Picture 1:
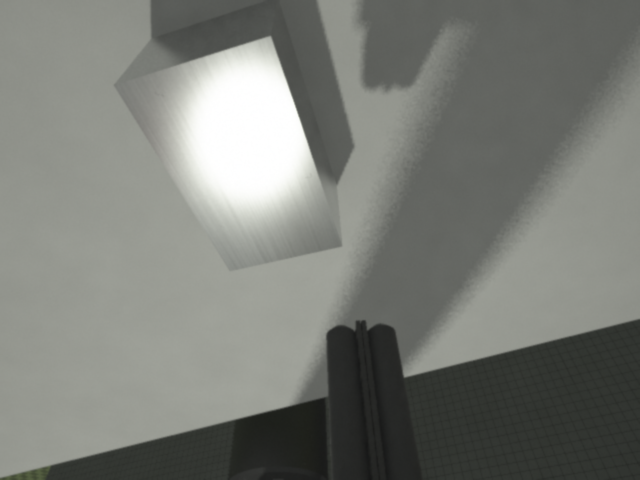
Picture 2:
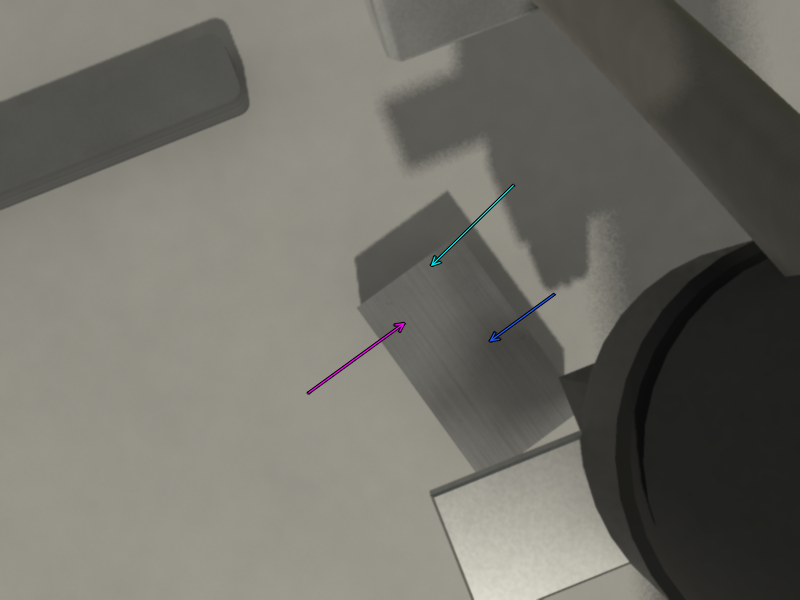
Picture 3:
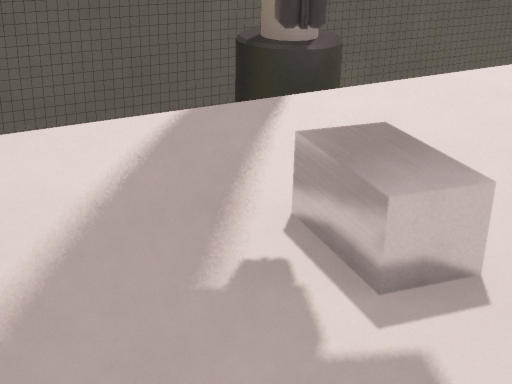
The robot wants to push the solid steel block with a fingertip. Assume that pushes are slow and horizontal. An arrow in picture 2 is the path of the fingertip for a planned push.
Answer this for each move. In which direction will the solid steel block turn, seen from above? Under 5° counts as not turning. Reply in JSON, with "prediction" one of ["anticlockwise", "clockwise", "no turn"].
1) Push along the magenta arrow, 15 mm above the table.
{"prediction": "clockwise"}
